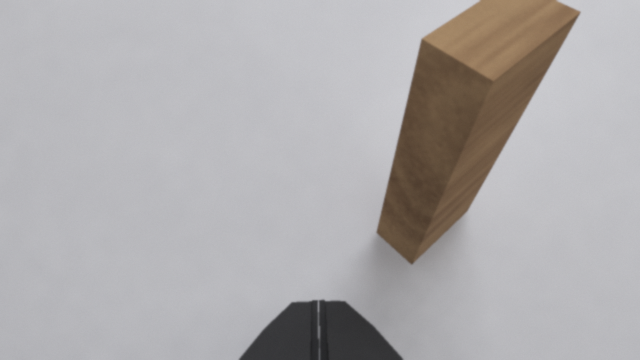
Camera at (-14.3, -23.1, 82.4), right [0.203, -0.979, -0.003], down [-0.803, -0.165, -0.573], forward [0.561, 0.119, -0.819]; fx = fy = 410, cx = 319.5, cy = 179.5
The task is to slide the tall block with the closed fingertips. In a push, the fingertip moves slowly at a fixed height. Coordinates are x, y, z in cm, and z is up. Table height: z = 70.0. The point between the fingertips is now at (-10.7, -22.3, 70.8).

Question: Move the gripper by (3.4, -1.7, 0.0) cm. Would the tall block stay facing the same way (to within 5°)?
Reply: No.
